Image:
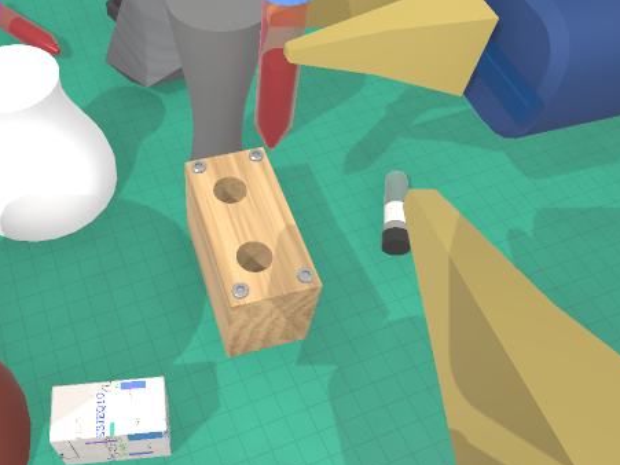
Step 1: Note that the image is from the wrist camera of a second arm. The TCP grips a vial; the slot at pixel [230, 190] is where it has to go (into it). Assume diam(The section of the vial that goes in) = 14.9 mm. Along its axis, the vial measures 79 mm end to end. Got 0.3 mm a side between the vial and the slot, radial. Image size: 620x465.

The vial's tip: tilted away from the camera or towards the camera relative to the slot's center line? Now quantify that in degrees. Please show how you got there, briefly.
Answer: Tip at (270, 146)
50 mm back along its center line: (281, 43)
If it were straight, that would be at (283, 47)
The difference has a component of 3.6 px away from the camera
At about 1.87 px/mm, that's 3.6 / 1.87 = 1.9 mm
Its top leans asin(1.9 / 50) = 2° that way, so its tip points towards the camera
=> towards, 2°
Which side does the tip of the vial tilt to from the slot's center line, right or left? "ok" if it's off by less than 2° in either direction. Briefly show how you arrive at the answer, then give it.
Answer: Tip at (270, 146)
50 mm back along its center line: (281, 43)
If it were straight, that would be at (283, 47)
The difference has a component of 2.3 px left
At about 2.92 px/mm, that's 2.3 / 2.92 = 0.8 mm
Its top leans asin(0.8 / 50) = 1° that way, so its tip points right
=> ok
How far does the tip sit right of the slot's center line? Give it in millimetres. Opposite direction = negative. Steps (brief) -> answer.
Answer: Tip at (270, 146), slot at (230, 190)
Gap along the axis ≈ 32.6 mm
Pushed straight in, it lands at (264, 195)
Its miss has a component of 34.8 px right
Scale that way ≈ 2.2 px/mm
Offset = 34.8 / 2.2 = 15.8 mm
=> 15.8
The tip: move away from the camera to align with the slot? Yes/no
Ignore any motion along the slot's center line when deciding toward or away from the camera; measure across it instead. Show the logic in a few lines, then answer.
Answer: Tip at (270, 146), slot at (230, 190)
Gap along the axis ≈ 32.6 mm
Pushed straight in, it lands at (264, 195)
Its miss has a component of 2.6 px towards the camera
Scale that way ≈ 1.72 px/mm
Offset = 2.6 / 1.72 = 1.5 mm
=> yes
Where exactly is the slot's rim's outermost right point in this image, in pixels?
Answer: (247, 191)
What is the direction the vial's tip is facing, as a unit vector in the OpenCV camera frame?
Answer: [0.02, 0.61, 0.79]
